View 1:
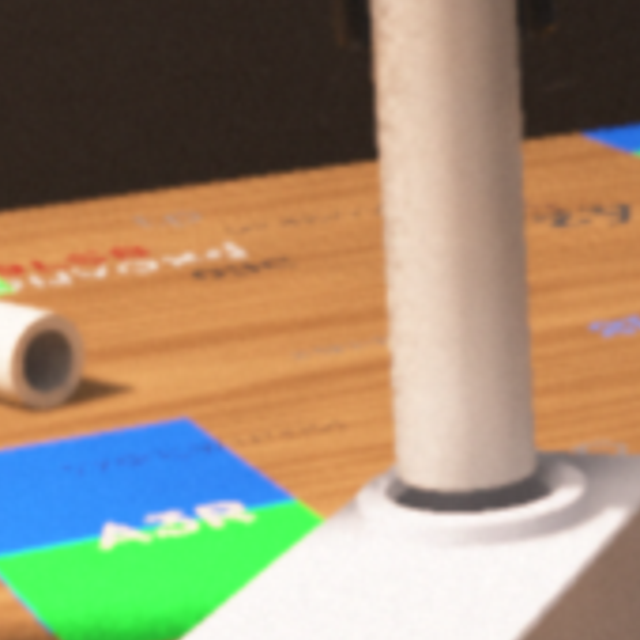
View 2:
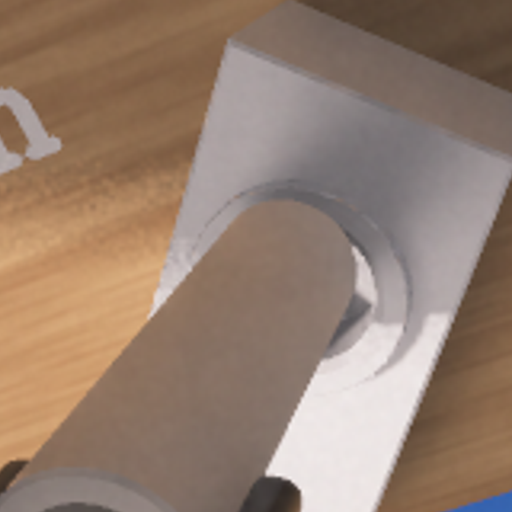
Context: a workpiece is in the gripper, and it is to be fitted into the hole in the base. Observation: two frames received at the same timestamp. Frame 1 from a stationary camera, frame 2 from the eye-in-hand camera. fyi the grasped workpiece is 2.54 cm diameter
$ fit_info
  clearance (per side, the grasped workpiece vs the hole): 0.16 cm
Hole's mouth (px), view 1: x=473, y=486
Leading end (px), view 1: x=466, y=468
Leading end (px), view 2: x=288, y=267
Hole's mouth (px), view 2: x=297, y=295
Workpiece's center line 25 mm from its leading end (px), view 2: x=255, y=317
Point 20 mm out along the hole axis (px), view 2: x=272, y=336
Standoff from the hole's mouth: 1.6 mm
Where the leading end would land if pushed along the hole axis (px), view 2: x=290, y=264
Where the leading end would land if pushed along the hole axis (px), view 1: x=467, y=477
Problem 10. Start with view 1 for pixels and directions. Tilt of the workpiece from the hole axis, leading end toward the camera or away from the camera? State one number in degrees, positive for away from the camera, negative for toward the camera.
0
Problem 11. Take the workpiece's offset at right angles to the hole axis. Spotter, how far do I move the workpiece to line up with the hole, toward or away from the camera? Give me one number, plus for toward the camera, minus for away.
+6.1 mm
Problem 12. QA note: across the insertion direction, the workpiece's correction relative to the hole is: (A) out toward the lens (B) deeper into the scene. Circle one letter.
A
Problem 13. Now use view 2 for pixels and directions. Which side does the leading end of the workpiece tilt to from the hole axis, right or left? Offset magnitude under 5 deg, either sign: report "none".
none
